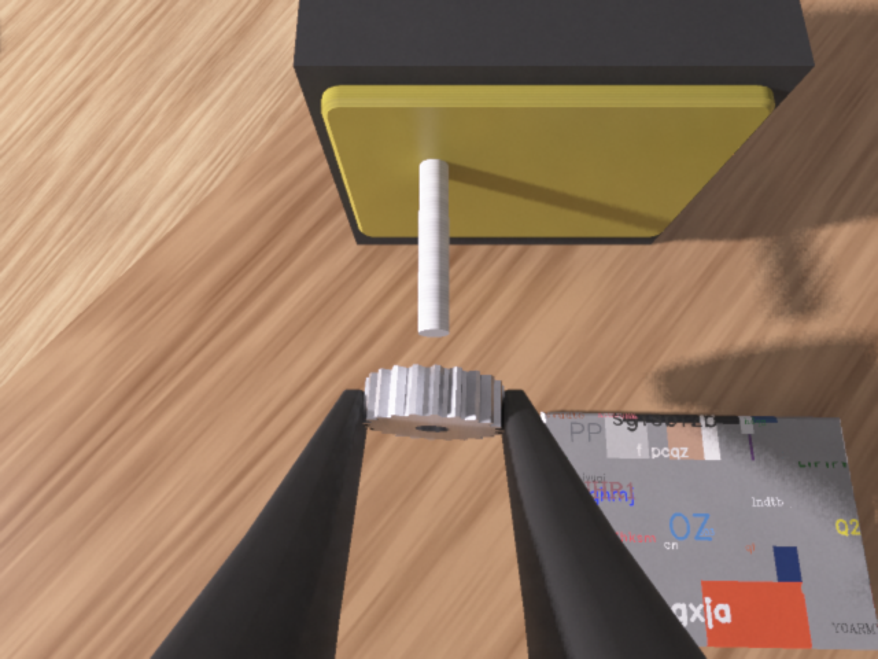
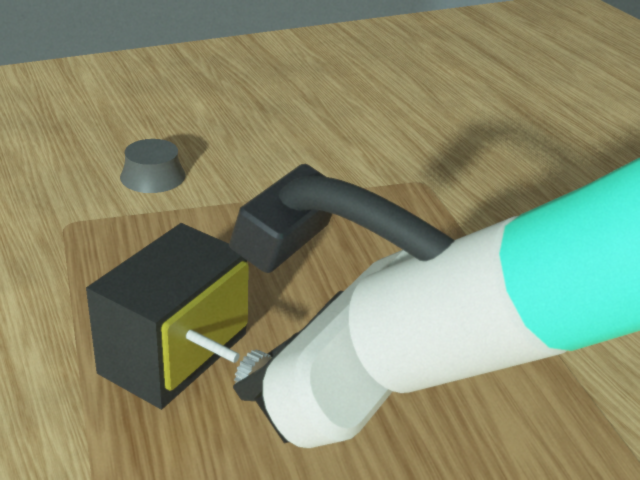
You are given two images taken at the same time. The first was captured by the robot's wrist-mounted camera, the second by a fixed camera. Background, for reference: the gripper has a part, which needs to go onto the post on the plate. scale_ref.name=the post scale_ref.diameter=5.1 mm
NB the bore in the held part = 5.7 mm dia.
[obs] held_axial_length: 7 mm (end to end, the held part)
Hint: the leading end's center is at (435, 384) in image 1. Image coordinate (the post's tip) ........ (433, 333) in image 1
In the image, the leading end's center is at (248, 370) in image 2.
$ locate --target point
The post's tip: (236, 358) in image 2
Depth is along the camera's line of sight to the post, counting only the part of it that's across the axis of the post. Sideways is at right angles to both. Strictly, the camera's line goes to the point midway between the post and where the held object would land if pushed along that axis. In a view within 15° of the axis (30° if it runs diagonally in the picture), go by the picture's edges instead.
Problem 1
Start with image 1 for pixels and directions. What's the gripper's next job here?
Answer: Swing the part's rear end 3 degrees right and 5 degrees to the far side, pivoting on its leading end. Shift the part 4.5 mm to the near side. Then guide it straight on.
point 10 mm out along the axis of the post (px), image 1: (433, 395)
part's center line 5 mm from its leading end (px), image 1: (433, 414)
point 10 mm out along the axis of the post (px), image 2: (252, 366)
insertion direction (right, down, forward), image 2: [-0.84, -0.35, 0.41]
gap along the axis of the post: 7.6 mm
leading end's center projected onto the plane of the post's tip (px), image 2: (236, 364)
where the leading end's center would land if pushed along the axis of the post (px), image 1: (435, 340)
